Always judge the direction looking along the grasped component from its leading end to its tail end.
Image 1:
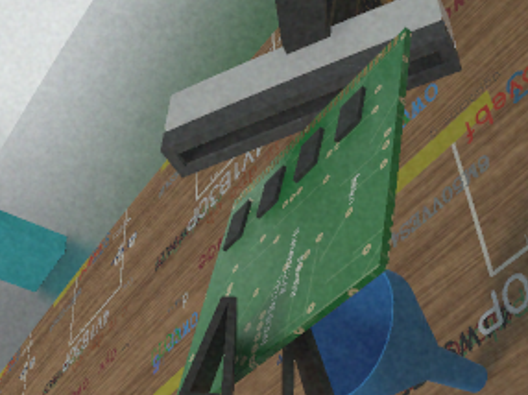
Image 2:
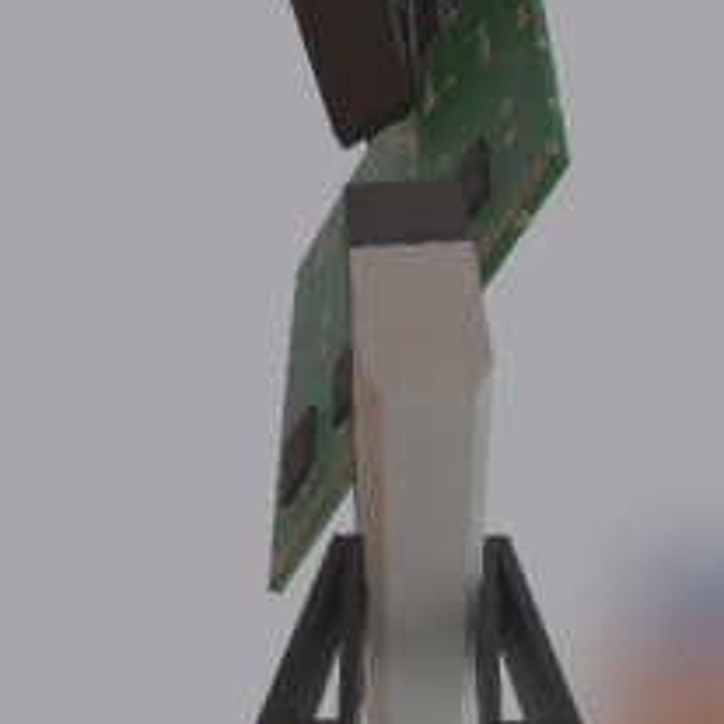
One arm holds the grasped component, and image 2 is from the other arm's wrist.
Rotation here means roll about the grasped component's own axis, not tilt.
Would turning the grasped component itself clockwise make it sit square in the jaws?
Yes
